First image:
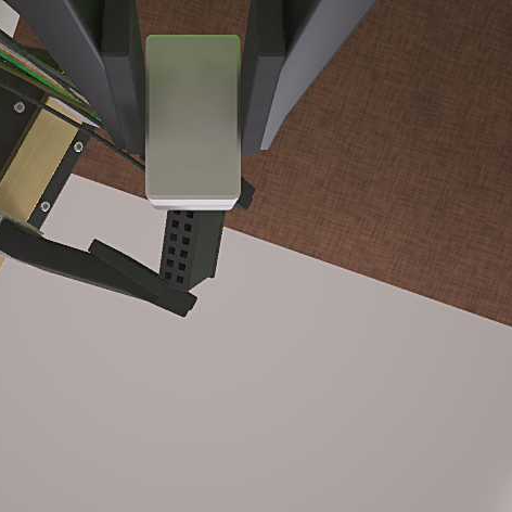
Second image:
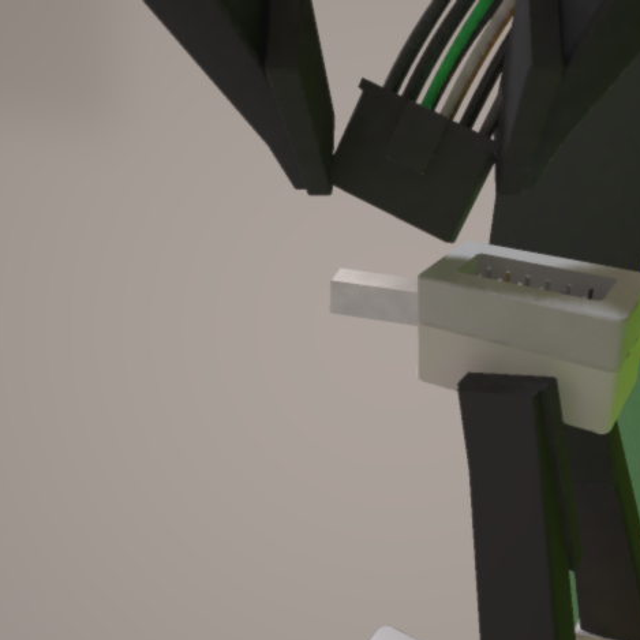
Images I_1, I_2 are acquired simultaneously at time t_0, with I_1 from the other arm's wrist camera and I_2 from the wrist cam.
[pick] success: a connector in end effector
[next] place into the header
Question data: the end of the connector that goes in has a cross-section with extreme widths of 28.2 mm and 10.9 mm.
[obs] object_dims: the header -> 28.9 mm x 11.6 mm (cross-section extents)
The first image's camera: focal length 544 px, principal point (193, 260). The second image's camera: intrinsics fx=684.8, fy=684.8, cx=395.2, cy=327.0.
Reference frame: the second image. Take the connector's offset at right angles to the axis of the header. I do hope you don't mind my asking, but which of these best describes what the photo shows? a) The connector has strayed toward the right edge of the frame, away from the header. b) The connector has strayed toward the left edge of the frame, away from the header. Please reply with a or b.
b
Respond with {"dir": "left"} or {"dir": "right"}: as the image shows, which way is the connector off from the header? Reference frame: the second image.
{"dir": "left"}
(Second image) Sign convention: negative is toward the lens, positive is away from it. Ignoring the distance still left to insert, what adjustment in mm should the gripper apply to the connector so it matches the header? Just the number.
-8.7
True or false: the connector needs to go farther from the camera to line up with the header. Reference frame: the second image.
False
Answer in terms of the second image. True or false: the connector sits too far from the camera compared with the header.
True
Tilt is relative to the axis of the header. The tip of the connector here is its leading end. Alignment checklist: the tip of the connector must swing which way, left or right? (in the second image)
right
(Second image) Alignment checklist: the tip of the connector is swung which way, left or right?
left
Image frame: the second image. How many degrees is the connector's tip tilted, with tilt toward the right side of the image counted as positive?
-25°
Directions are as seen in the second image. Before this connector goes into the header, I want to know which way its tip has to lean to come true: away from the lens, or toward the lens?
Away from the lens
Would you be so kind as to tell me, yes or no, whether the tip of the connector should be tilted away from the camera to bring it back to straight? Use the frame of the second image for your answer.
Yes
